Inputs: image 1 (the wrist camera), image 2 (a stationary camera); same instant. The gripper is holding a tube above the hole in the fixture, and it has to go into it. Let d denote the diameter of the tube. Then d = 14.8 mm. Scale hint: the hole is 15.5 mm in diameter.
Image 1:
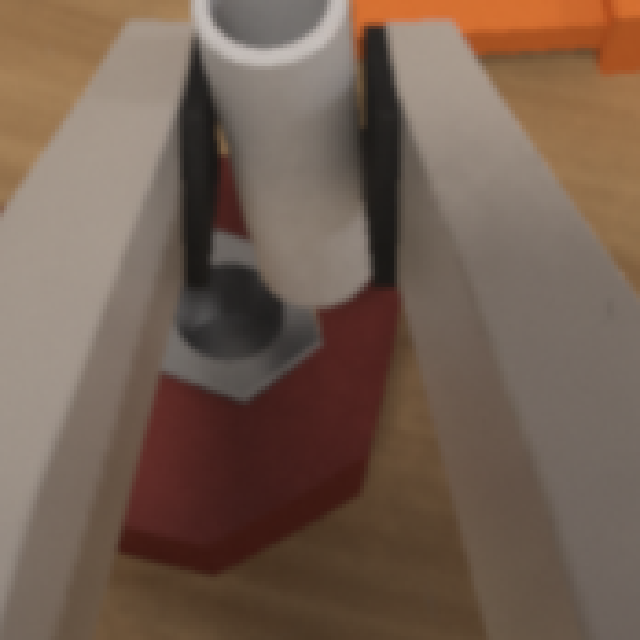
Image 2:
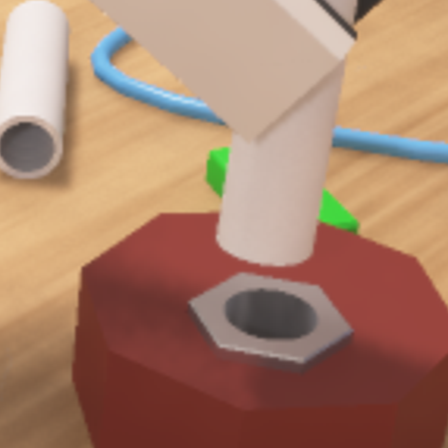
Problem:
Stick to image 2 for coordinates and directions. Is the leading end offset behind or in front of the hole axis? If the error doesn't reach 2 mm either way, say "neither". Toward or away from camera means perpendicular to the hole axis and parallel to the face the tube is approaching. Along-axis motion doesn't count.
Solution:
in front
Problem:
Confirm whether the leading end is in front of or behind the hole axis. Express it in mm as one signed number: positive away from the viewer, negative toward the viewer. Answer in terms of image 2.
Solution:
-11
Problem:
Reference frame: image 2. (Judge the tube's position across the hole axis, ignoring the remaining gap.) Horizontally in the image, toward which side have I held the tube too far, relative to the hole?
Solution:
The left.
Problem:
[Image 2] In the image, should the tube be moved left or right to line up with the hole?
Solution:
Right
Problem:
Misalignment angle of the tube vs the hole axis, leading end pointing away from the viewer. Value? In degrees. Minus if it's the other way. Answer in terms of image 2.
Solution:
-5
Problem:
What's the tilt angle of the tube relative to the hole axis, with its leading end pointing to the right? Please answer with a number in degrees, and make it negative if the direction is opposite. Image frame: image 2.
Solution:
-1
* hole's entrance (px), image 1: x=229, y=311
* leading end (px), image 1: x=316, y=256
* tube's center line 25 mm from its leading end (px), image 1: x=299, y=167
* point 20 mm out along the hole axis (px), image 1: x=223, y=254
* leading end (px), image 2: x=264, y=243
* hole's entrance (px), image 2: x=270, y=314
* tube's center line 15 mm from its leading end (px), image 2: x=279, y=154
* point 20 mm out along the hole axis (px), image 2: x=286, y=207
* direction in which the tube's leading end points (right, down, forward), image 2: [-0.11, 0.90, 0.41]
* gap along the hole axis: 20 mm
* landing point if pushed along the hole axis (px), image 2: x=249, y=349
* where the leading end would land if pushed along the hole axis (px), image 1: x=314, y=311
